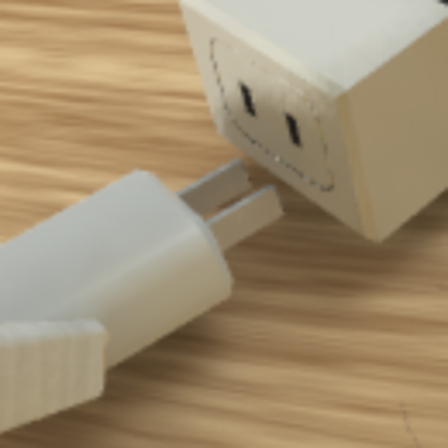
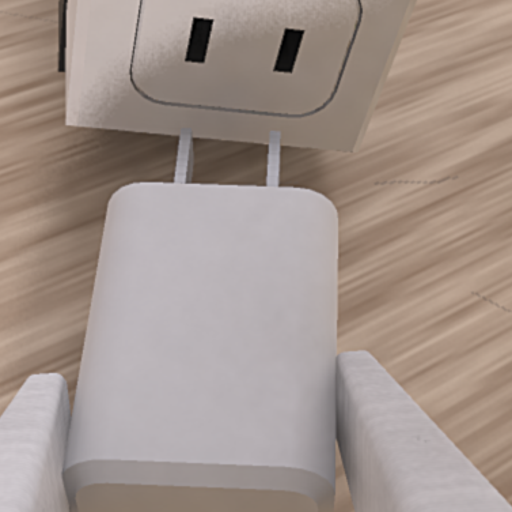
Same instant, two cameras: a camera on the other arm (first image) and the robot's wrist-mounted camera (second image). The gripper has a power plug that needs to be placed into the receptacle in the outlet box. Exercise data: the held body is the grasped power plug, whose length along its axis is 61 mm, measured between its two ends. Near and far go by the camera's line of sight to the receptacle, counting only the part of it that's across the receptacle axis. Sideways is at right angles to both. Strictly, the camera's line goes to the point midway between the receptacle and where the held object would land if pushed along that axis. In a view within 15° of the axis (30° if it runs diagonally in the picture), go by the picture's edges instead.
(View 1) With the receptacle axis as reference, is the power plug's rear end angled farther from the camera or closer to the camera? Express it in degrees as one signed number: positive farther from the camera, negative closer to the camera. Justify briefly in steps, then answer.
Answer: If it were straight, the power plug would be seen about 70° from end-on
It's seen about 75° from end-on
Its rear end leans 75 - 70 = 5° farther from the camera, so its tip points closer to the camera
=> 5

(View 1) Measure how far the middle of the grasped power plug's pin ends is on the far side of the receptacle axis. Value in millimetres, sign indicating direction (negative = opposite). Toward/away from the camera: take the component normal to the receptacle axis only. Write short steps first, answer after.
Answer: View 1: tip at (261, 184), receptacle at (270, 115)
View 2: tip at (231, 144), receptacle at (244, 45)
Let g be the gap along the axis, d the offset away from view 1's camera, and s the offset downward in view 1
s ≈ 9.2 mm
In view 1 it looks 8.7 mm out along the axis: 0.93 g + 0.38 d - 0.01 s = 8.7
In view 2 it looks -3.6 mm across the axis (right is positive): -0.87 d + 0.5 s = -3.6
Solving: g = 5.6 mm, d = 9.4 mm
=> 9.4

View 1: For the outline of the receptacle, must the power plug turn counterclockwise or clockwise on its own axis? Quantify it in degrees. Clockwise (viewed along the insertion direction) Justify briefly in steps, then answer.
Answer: Across its tip, its midline runs from (256, 171) to (267, 198)
Matched to the receptacle, that would run from (258, 172) to (265, 196)
So it's rolled about 12° counterclockwise
=> clockwise, 12°

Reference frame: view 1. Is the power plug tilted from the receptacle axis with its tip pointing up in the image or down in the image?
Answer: down

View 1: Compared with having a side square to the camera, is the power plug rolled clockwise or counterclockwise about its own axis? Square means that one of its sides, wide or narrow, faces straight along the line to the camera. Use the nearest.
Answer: clockwise
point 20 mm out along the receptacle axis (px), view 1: (182, 177)
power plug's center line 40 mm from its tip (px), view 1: (70, 295)
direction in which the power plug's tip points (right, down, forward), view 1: [0.79, -0.43, 0.44]
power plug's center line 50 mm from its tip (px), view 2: (205, 435)
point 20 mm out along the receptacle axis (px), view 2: (256, 150)
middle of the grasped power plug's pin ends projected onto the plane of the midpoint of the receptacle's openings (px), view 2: (228, 117)
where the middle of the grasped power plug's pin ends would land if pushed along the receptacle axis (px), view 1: (285, 167)
